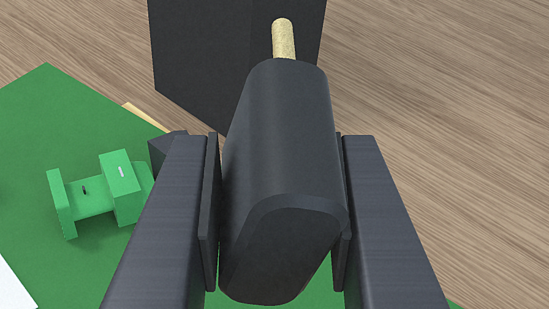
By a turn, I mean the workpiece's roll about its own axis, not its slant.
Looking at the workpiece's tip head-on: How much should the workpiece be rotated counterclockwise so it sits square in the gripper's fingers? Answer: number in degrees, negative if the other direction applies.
-17
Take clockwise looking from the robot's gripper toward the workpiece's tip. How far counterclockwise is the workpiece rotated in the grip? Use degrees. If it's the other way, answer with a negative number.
-17
